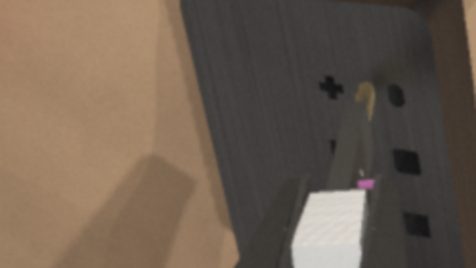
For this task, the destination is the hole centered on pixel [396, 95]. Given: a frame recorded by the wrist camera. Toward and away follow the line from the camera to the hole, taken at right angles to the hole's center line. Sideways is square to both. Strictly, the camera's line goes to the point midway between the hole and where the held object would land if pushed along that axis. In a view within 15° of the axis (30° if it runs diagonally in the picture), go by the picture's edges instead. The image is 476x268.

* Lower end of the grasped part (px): [366, 91]
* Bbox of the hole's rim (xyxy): [387, 84, 404, 107]
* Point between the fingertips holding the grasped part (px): [344, 197]
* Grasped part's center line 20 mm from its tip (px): [352, 160]
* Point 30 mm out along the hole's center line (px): [310, 199]
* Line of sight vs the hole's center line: 43 degrees
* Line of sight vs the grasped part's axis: 34 degrees
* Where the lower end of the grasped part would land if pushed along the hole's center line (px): [371, 86]
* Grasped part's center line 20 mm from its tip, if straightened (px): [309, 157]
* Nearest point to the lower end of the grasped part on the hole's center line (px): [391, 101]

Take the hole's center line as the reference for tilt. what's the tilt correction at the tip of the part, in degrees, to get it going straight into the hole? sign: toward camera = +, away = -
+13°

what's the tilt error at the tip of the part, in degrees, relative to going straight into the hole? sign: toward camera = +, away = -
-13°

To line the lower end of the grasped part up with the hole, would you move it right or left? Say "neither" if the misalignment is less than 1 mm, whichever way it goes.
Right

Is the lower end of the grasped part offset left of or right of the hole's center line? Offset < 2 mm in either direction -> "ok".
Left

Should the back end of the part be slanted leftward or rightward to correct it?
It should be slanted leftward.

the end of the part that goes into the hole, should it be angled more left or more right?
right
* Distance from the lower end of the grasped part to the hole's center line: 4.9 mm
